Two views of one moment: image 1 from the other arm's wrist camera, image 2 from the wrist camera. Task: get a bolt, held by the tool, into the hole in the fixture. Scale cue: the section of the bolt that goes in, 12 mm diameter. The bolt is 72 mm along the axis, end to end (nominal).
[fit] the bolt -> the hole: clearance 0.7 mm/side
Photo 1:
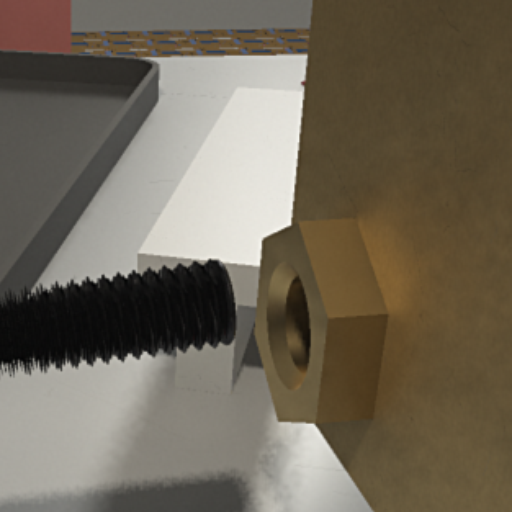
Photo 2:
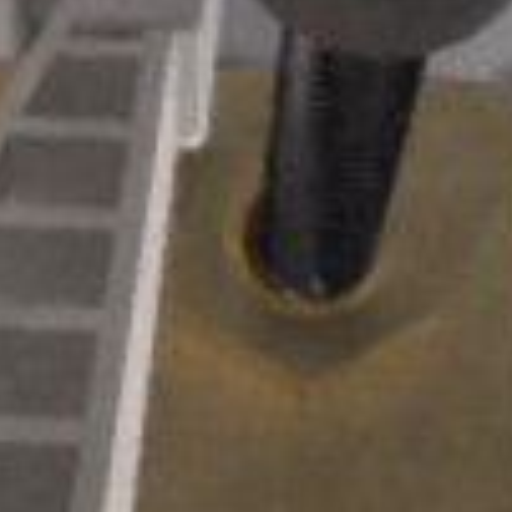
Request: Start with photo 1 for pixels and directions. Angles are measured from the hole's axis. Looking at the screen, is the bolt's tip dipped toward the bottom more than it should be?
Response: No
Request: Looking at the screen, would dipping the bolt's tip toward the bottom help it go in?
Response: Yes
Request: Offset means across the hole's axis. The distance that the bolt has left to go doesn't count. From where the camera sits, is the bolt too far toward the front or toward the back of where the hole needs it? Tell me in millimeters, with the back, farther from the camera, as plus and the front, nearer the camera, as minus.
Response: -2.0 mm
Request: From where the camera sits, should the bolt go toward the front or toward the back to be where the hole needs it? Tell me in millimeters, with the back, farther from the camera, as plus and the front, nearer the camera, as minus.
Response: +2.0 mm
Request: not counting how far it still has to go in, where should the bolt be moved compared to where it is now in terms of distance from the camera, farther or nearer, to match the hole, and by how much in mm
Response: farther, 2.0 mm
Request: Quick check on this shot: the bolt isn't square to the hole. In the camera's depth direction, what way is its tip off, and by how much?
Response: Toward the camera, 2°
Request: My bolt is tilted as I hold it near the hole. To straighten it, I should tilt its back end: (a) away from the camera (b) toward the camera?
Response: b
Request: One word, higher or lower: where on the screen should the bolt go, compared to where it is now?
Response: lower
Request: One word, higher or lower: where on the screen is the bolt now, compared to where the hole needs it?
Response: higher
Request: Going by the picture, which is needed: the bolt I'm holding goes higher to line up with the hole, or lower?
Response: lower
